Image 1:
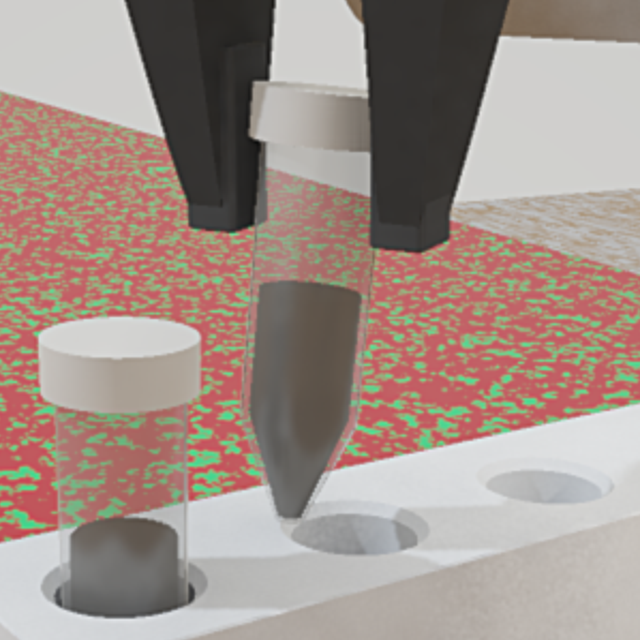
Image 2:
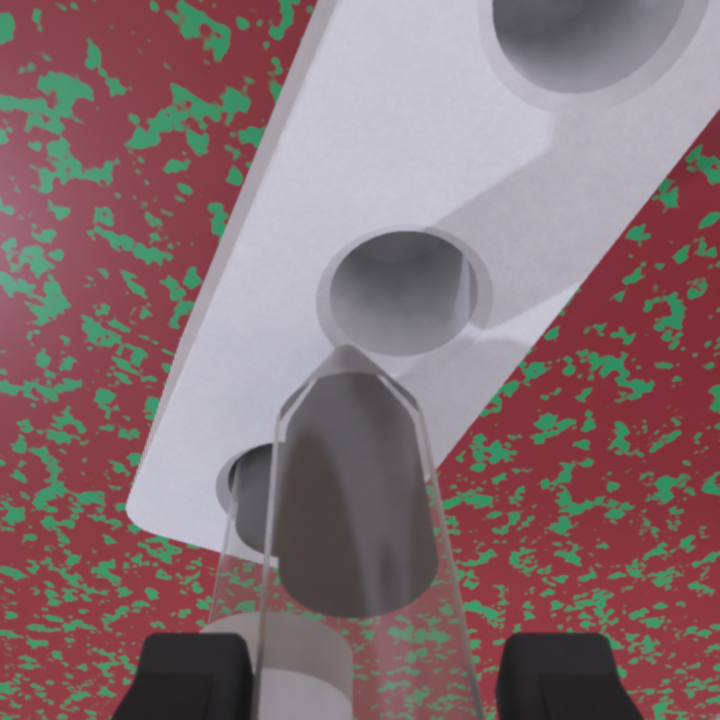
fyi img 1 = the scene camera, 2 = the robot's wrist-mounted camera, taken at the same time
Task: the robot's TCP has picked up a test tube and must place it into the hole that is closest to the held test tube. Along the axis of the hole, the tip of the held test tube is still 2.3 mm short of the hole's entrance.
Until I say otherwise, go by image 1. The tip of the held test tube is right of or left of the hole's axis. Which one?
Left

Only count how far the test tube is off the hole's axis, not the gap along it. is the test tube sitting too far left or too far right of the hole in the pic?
too far left

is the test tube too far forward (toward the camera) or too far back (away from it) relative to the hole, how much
too far forward, 3 mm

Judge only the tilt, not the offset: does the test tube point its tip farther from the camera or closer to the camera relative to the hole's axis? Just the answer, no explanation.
Closer

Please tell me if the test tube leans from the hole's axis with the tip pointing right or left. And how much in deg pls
4° left

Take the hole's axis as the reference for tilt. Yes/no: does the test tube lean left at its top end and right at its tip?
no
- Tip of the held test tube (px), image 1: [289, 519]
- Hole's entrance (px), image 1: [354, 526]
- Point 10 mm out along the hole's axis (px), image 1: [356, 474]
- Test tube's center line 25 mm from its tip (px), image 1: [301, 382]
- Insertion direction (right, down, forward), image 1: [-0.03, 0.94, 0.35]
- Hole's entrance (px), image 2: [404, 304]
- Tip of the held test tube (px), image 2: [346, 358]
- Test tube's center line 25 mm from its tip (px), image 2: [352, 467]
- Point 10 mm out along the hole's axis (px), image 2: [408, 344]
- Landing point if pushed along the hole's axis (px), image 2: [346, 349]
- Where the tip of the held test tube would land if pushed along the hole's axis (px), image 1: [288, 531]

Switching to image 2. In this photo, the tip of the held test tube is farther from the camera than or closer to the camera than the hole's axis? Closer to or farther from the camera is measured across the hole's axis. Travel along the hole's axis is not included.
Farther

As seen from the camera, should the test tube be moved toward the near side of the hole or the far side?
near

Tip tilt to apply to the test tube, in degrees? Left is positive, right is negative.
-3°
